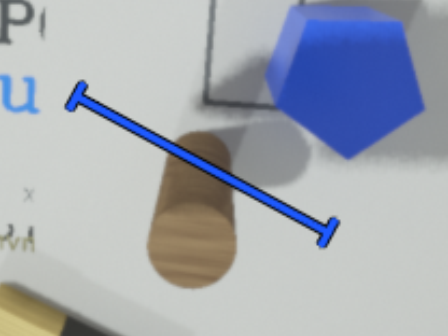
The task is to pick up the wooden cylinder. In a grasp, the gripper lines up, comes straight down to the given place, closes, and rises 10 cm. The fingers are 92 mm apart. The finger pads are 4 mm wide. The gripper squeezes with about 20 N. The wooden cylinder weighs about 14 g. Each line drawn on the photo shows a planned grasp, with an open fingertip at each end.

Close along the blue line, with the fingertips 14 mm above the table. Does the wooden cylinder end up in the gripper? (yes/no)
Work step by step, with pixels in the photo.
Open fingertips: (76, 96) and (328, 232)
Way in: clear.
The fingers overlap it by 47 mm from their tips.
Width at the pads: 21 mm
Once gripped, the pads press on it about 15° from head-on.
Weight: about 14 g
Center of mass: (195, 197), 4 mm horizontally from the middle of where it's gripped
The pads can hold that.
Answer: yes
